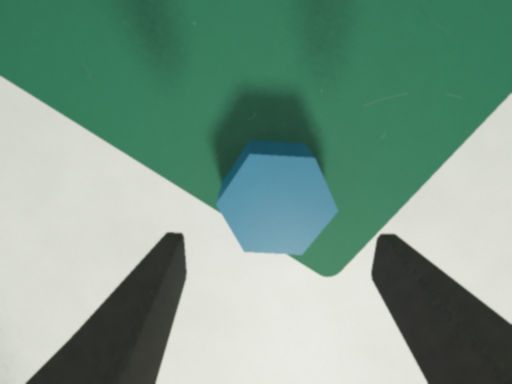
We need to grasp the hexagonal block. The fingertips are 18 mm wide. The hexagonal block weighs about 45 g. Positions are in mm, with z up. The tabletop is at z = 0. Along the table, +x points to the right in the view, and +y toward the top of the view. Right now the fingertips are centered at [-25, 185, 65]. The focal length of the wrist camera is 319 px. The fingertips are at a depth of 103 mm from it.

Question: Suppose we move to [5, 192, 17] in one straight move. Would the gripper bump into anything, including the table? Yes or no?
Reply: Yes
